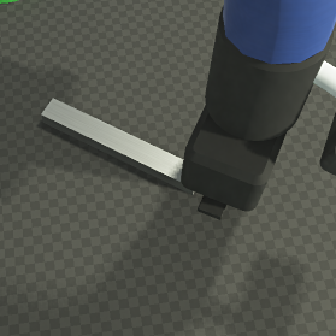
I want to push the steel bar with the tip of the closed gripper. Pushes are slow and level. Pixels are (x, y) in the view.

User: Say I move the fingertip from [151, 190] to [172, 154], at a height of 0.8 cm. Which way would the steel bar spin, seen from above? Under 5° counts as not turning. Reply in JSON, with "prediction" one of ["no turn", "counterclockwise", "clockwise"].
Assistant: {"prediction": "counterclockwise"}
